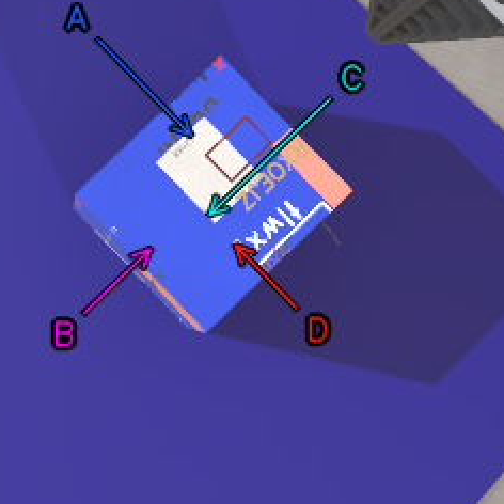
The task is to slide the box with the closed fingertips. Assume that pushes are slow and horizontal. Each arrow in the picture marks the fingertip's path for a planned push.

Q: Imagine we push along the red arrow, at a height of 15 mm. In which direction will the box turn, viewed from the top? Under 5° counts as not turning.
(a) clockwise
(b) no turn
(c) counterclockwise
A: b
